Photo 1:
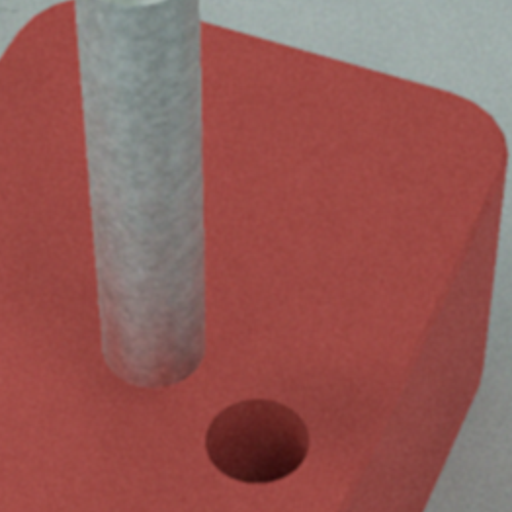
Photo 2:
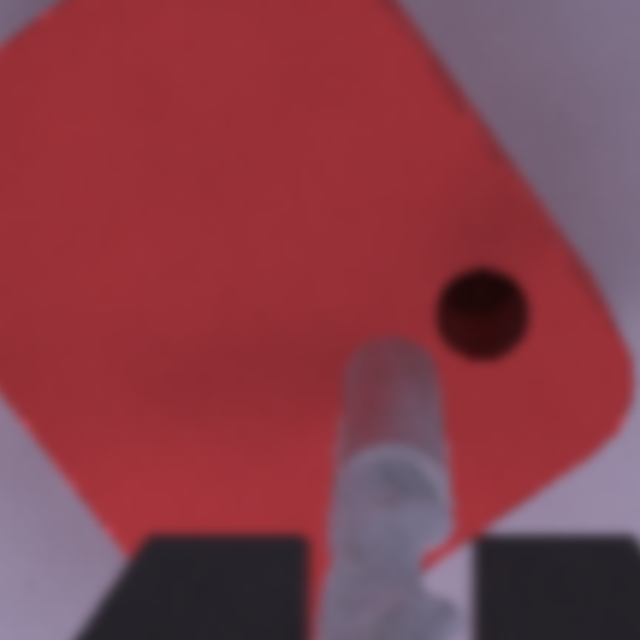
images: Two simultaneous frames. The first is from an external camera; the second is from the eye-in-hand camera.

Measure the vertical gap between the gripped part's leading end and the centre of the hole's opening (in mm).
7

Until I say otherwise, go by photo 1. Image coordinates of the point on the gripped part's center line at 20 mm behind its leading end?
(147, 213)

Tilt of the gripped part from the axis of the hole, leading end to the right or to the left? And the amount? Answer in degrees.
1.0° left

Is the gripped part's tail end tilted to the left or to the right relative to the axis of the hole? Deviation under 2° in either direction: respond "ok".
ok

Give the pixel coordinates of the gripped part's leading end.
(154, 352)

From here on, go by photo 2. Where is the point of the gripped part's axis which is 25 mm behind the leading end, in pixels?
(391, 435)

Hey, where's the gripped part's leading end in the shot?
(391, 380)

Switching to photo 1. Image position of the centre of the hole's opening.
(257, 440)

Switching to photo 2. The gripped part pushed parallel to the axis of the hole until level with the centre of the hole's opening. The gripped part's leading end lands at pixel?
(392, 366)

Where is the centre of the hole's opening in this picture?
(482, 315)

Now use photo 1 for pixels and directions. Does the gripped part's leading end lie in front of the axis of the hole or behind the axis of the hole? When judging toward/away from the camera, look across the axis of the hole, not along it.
behind

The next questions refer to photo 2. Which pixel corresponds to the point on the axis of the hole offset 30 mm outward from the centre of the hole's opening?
(491, 374)

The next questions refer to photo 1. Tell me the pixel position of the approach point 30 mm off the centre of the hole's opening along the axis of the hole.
(253, 235)

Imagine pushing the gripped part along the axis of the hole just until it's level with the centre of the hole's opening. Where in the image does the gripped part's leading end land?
(158, 398)
